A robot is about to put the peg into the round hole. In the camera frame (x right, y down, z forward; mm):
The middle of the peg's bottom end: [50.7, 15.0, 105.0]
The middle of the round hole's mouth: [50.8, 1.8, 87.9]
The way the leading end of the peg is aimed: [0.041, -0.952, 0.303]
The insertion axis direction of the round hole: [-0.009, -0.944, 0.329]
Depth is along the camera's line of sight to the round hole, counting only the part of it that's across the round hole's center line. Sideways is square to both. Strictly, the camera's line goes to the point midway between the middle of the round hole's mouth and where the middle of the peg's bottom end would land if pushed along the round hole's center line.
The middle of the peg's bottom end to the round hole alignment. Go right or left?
Right
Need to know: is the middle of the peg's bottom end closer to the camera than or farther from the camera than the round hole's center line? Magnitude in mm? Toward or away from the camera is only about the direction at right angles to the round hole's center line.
Farther, 18 mm
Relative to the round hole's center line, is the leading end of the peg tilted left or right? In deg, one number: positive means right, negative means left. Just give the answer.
3
